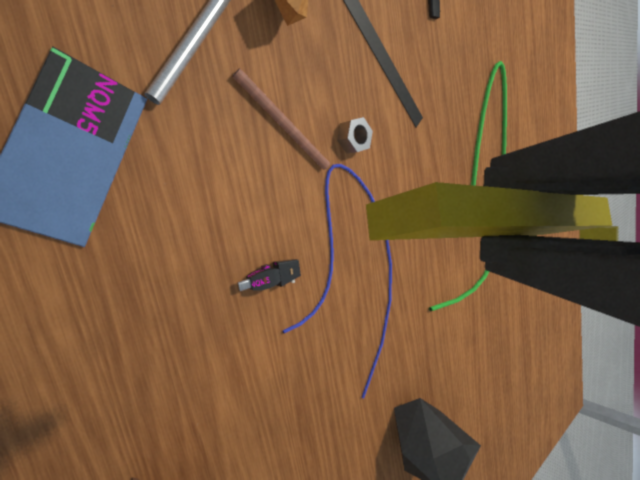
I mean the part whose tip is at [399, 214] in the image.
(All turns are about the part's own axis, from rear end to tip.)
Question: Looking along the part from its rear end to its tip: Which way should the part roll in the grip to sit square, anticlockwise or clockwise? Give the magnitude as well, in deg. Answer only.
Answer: anticlockwise, 12 deg
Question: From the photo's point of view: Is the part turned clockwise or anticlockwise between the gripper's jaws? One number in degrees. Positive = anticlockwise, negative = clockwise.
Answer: +12
